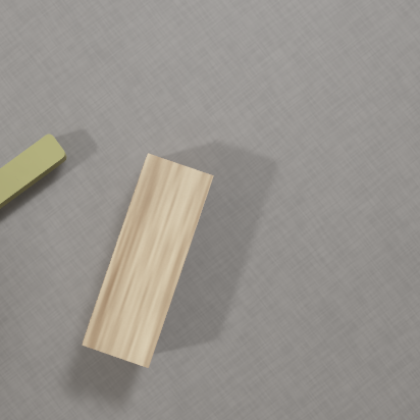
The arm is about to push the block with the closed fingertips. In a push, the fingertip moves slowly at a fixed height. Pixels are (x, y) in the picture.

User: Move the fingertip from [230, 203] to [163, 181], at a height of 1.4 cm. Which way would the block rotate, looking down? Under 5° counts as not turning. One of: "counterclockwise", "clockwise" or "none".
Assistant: counterclockwise
